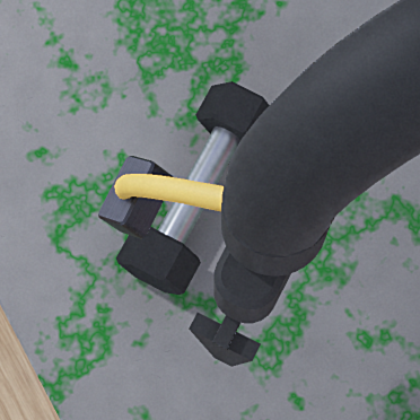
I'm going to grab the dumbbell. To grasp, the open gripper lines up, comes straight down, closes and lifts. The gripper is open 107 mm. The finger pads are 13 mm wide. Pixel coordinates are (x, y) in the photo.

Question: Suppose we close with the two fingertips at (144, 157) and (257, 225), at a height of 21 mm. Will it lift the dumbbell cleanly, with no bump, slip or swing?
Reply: Yes.
